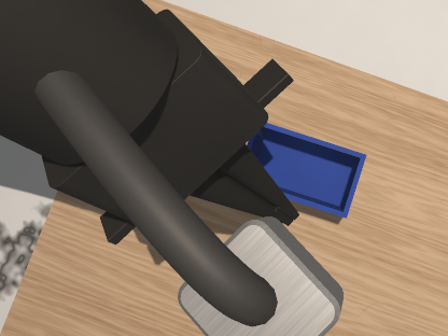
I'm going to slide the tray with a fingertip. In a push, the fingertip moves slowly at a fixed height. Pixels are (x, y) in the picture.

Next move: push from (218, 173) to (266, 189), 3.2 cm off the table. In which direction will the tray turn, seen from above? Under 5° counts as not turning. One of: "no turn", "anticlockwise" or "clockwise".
anticlockwise
